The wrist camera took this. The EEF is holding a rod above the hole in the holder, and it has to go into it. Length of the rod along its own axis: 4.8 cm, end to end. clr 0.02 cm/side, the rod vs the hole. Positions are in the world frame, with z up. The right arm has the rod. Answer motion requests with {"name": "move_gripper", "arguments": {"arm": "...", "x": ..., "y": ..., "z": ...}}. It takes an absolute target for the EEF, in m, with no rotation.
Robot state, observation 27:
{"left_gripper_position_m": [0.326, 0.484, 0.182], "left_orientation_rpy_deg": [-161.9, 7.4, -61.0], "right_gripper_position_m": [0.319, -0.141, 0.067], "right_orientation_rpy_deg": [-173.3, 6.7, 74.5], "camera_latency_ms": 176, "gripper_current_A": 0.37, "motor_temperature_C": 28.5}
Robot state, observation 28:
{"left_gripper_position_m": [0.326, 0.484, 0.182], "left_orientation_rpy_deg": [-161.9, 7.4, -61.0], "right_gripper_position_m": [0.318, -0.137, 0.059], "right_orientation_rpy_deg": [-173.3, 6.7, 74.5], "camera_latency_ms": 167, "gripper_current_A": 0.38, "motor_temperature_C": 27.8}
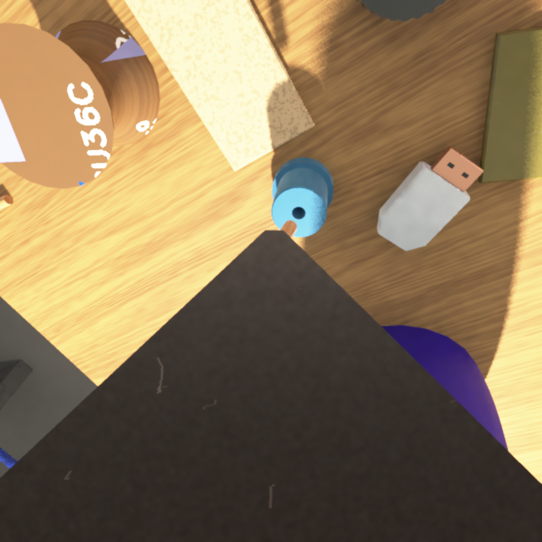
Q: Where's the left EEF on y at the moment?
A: 0.484

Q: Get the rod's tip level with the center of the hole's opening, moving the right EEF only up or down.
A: {"name": "move_gripper", "arguments": {"arm": "right", "x": 0.318, "y": -0.137, "z": 0.049}}

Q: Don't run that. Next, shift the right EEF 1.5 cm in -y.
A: {"name": "move_gripper", "arguments": {"arm": "right", "x": 0.318, "y": -0.152, "z": 0.059}}

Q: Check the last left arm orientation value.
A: [-161.9, 7.4, -61.0]
